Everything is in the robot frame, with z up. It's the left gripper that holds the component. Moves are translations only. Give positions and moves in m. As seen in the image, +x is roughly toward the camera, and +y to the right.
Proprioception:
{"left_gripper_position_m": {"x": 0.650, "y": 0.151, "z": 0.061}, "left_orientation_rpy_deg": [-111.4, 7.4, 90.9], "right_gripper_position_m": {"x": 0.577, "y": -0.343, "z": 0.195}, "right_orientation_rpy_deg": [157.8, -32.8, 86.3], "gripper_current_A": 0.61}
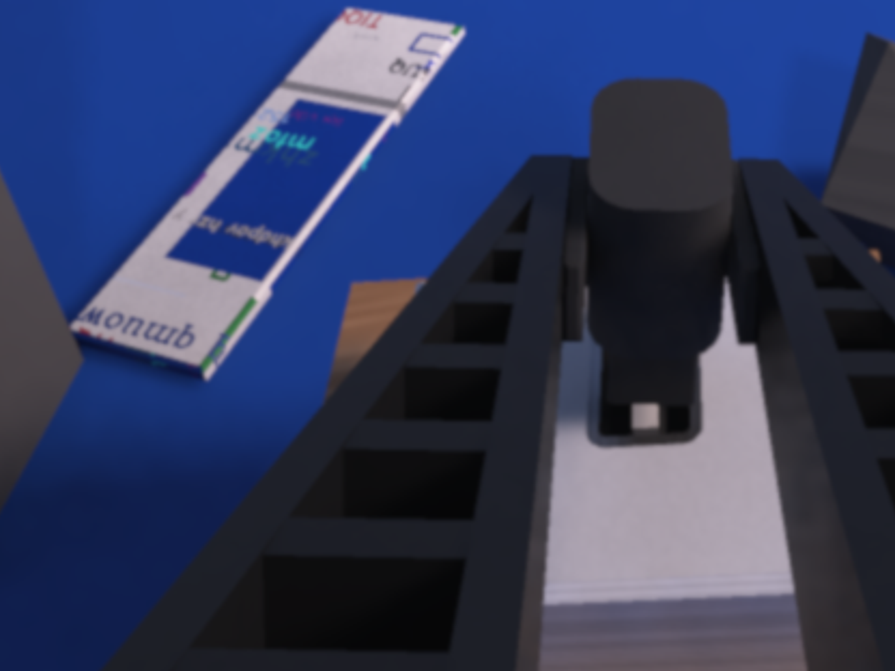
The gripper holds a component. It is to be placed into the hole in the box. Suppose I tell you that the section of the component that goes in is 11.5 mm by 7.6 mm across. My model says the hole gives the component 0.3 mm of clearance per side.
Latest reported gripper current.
0.61 A
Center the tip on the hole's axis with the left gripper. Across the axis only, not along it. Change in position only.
{"x": 0.001, "y": -0.001, "z": 0.000}
